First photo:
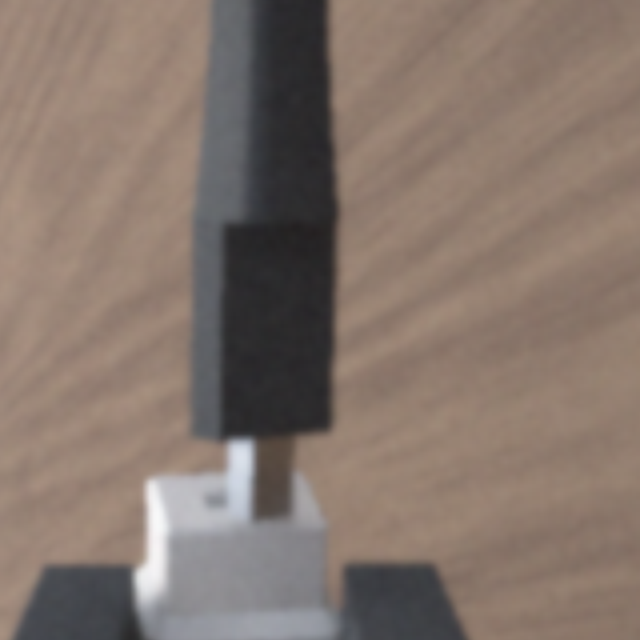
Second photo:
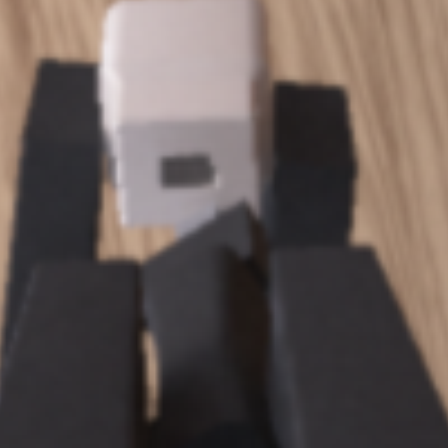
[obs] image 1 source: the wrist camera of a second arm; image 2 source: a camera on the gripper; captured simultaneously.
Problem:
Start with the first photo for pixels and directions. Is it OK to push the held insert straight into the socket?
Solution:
Not yet. Tilt the held insert's back end 13° to the near side, pivoting on its tip. Twist it 29° clockwise, as seen from its back end. Move the held insert 1.9 mm left and 4.9 mm to the far side. Then guide it straight in.
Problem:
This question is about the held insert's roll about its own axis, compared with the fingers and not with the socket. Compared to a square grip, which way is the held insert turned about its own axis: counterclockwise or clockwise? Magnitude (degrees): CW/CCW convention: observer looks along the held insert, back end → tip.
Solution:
Counterclockwise, 29°
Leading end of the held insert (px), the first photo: (261, 516)
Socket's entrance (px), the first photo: (236, 498)
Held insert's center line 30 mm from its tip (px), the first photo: (268, 100)
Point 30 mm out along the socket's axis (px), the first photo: (242, 102)
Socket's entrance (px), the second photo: (187, 172)
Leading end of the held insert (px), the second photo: (202, 224)
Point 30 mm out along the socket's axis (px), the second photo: (183, 356)
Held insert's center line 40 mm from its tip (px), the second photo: (211, 388)
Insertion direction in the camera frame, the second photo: [0.00, -0.57, 0.83]
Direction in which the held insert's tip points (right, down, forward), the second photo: [-0.02, -0.37, 0.93]
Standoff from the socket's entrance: 0.6 mm
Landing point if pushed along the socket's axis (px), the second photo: (202, 221)
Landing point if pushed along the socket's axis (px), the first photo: (260, 524)
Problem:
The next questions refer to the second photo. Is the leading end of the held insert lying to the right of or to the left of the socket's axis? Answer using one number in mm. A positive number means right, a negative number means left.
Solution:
1.5
